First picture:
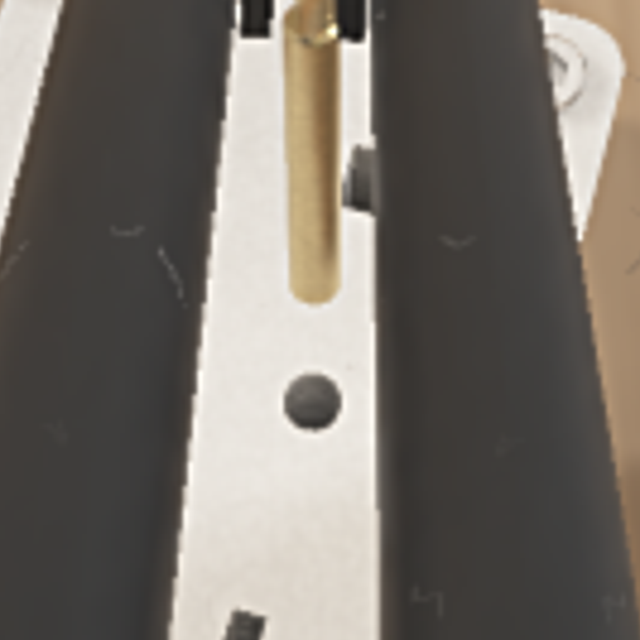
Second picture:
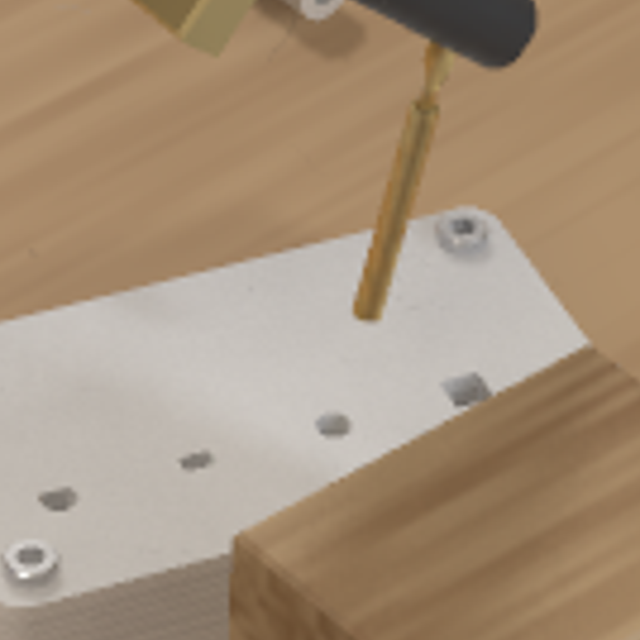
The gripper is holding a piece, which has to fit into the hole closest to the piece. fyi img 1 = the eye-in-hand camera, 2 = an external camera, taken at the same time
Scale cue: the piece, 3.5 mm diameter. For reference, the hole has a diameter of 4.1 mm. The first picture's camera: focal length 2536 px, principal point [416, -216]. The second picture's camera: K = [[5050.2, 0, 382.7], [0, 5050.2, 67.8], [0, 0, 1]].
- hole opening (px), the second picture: [333, 425]
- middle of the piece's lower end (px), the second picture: [365, 317]
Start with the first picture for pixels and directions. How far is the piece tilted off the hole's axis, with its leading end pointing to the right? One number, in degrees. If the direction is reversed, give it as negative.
+1
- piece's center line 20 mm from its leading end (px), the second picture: [410, 159]
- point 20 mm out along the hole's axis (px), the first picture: [315, 316]
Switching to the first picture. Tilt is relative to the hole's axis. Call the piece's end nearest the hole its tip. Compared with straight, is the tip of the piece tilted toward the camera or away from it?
The tip is tilted 17° toward the camera.
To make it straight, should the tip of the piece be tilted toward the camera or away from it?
The tip should be tilted 17° away from the camera.
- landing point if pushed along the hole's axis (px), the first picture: [313, 345]
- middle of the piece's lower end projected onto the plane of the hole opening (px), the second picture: [360, 411]
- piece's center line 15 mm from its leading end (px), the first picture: [312, 144]
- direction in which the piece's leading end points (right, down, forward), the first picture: [-0.02, 0.71, 0.70]
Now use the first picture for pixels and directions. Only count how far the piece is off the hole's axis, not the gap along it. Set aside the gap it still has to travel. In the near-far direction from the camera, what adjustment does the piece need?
Move it nearer the camera.
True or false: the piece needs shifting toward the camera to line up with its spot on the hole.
True
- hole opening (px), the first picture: [312, 402]
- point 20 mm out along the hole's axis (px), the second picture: [340, 286]
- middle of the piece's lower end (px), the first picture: [315, 285]
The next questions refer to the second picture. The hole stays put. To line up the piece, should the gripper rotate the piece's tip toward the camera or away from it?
Rotate the tip 12° away from the camera.
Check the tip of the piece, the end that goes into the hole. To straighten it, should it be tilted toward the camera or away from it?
Away from it
